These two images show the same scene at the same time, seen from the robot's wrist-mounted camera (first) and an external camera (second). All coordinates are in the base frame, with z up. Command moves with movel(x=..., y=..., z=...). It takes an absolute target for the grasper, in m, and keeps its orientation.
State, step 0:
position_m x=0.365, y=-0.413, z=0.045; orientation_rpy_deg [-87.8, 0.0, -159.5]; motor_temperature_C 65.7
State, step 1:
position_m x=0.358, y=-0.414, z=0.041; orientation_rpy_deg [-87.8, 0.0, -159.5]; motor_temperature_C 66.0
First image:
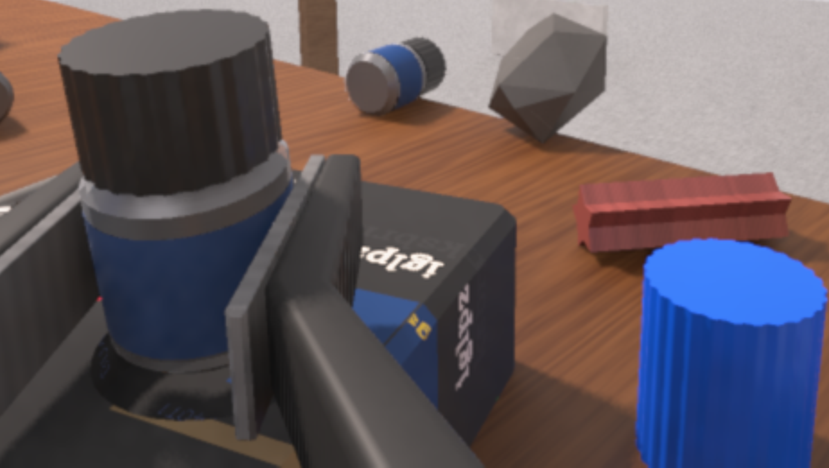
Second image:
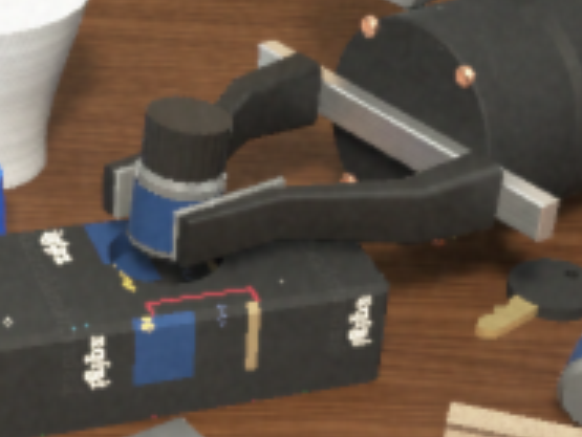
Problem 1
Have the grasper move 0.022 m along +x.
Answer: movel(x=0.380, y=-0.414, z=0.041)
